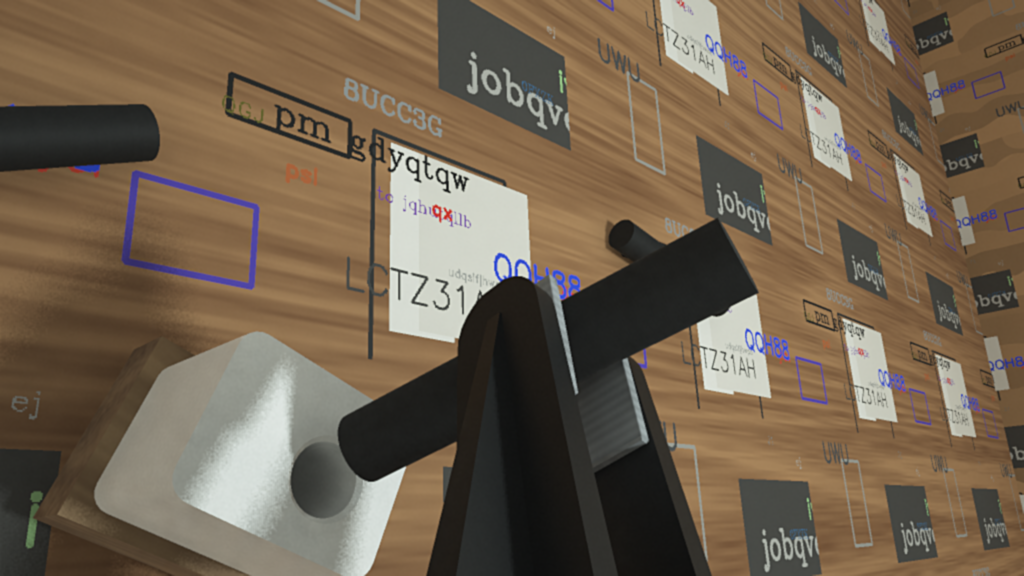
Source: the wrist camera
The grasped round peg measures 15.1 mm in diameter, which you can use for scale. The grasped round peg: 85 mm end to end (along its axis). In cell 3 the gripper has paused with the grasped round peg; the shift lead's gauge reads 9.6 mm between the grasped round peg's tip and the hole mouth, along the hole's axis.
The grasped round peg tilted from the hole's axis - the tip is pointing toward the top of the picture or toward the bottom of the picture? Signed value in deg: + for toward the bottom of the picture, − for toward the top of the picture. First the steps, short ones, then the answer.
Tip at [361, 447]
50 mm back along its center line: [567, 342]
If it were straight, that would be at [536, 416]
The difference has a component of 73.8 px toward the top of the picture
At about 5.64 px/mm, that's 73.8 / 5.64 = 13.1 mm
Its back end leans asin(13.1 / 50) = 15° that way, so its tip points toward the bottom of the picture
Answer: +15

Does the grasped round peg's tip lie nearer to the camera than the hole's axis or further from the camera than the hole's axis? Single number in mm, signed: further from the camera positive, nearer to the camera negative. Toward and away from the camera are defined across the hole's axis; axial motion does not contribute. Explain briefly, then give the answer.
Tip at [361, 447], hole at [327, 478]
Gap along the axis ≈ 9.6 mm
Pushed straight in, it lands at [336, 452]
Its miss has a component of 12.1 px further from the camera
Scale that way ≈ 4.03 px/mm
Offset = 12.1 / 4.03 = 3.0 mm
Answer: +3.0

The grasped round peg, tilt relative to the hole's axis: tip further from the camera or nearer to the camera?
nearer

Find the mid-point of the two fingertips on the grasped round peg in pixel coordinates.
[547, 327]

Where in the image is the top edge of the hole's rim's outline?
[323, 441]

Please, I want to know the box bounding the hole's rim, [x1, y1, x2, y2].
[293, 440, 358, 518]

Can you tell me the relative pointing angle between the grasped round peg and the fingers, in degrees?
91°

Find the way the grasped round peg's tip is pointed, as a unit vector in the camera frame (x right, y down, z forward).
[-0.84, 0.46, 0.30]

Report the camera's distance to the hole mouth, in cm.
17.5 cm

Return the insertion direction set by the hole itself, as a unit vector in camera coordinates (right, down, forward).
[-0.71, 0.24, 0.66]

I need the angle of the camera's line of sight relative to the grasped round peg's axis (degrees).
58°

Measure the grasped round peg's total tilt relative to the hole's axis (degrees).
26°
